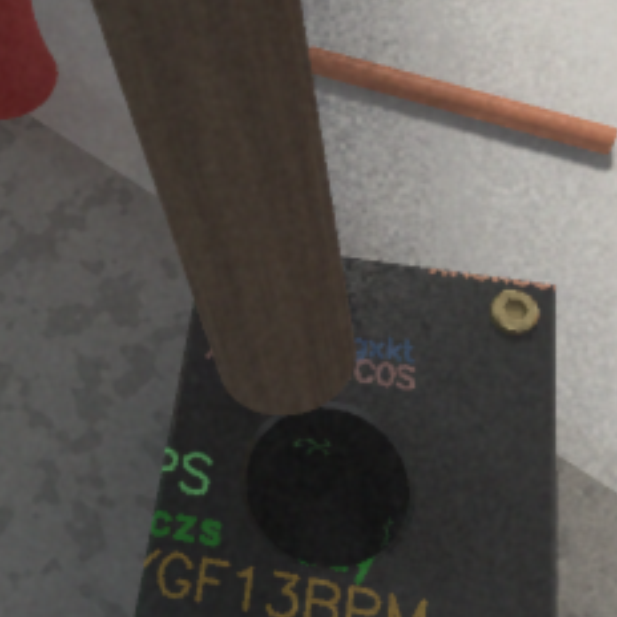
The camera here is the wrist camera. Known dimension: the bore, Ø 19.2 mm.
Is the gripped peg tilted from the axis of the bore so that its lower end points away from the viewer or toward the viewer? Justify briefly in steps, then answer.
Lower end at [285, 356]
30 mm back along its center line: [238, 166]
If it were straight, that would be at [305, 226]
The difference has a component of 53.0 px away from the viewer
At about 9.68 px/mm, that's 53.0 / 9.68 = 5.5 mm
Its back end leans asin(5.5 / 30) = 11° that way, so its lower end points toward the viewer
So: Toward
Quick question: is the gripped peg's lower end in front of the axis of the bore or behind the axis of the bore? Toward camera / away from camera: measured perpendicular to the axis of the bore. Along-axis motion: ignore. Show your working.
Lower end at [285, 356], bore at [327, 483]
Gap along the axis ≈ 11.0 mm
Pushed straight in, it lands at [281, 389]
Its miss has a component of 78.2 px away from the viewer
Scale that way ≈ 7.9 px/mm
Offset = 78.2 / 7.9 = 9.9 mm
So: Behind
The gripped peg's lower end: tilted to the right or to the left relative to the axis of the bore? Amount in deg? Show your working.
Lower end at [285, 356]
30 mm back along its center line: [238, 166]
If it were straight, that would be at [305, 226]
The difference has a component of 82.6 px to the left
At about 11.28 px/mm, that's 82.6 / 11.28 = 7.3 mm
Its back end leans asin(7.3 / 30) = 14° that way, so its lower end points to the right
So: 14° right
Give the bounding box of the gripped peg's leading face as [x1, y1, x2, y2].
[218, 303, 355, 415]
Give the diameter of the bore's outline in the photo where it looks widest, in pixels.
168
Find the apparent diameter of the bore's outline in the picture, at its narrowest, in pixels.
156
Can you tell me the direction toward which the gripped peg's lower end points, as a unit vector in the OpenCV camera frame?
[0.26, 0.65, 0.71]
